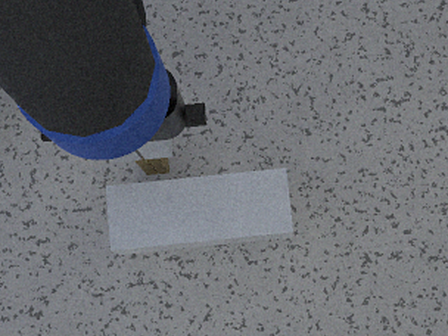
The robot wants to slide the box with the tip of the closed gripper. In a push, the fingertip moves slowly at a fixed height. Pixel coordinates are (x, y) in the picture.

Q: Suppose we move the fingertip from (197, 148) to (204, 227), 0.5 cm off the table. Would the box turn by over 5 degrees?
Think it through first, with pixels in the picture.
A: In the picture, it goes mostly down.
The center of mass is at (201, 212).
The push's line passes through the center of mass.
Pushing down, through the center of mass, slides it with almost no turn.
Answer: No.
